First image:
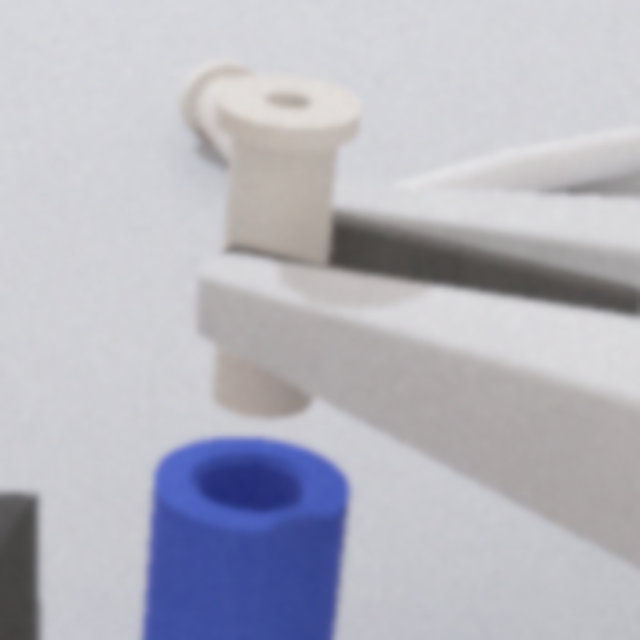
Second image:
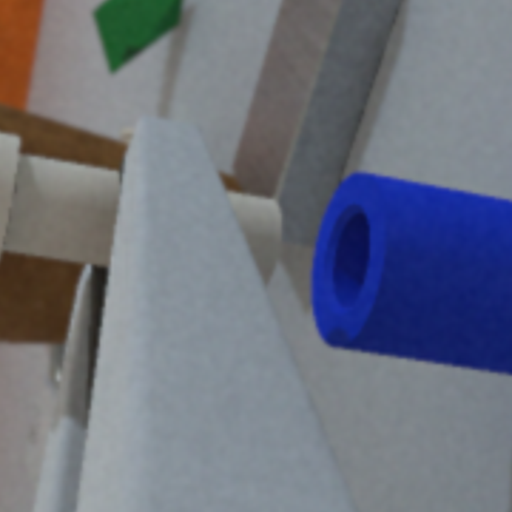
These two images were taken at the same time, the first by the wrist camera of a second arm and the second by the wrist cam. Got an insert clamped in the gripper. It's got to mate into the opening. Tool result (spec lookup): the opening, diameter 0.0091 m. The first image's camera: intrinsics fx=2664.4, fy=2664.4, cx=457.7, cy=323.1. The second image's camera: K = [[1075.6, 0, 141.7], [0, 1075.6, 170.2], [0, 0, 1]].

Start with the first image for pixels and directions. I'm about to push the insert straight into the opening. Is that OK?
Yes. It's lined up and straight, so push it straight in.
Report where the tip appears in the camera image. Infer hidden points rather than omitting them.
(261,395)
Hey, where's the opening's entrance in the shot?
(252,481)
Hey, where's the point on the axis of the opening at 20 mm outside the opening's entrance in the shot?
(271,265)
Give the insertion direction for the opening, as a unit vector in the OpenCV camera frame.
[-0.11, 0.90, 0.41]
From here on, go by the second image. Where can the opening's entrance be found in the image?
(345,259)
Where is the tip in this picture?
(264,245)
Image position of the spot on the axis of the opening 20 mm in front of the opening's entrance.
(141,223)
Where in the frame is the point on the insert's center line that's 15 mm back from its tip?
(107,218)
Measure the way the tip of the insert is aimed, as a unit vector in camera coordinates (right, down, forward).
[0.97, 0.18, 0.19]
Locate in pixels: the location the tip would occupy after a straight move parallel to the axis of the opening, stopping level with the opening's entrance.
(346,259)
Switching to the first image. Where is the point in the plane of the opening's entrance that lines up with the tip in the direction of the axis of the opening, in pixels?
(254,481)
